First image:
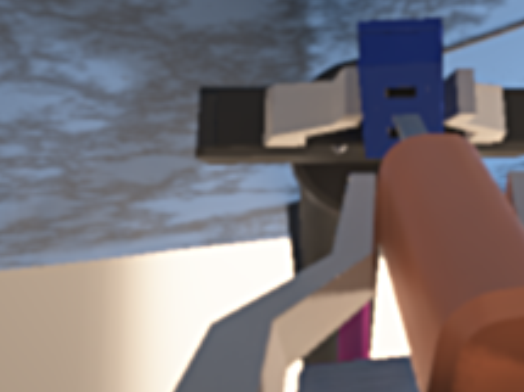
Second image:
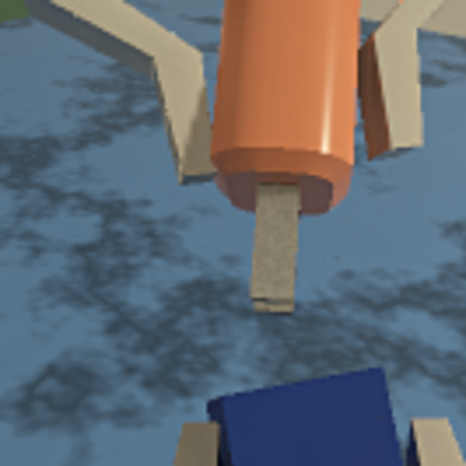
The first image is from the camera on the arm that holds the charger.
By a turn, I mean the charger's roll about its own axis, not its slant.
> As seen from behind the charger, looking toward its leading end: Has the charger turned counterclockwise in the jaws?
No
